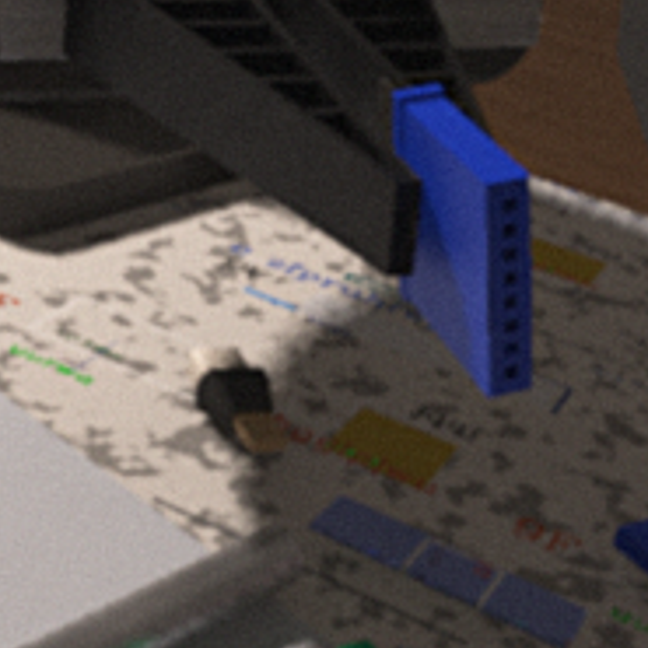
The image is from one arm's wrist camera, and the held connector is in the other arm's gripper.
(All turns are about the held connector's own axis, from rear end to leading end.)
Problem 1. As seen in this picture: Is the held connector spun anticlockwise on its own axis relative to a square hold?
yes
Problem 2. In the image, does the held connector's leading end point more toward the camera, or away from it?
toward
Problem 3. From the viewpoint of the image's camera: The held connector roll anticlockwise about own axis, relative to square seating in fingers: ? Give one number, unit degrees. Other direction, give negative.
8
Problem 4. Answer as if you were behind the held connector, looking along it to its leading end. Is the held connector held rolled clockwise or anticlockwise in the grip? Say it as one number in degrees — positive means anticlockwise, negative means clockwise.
-8
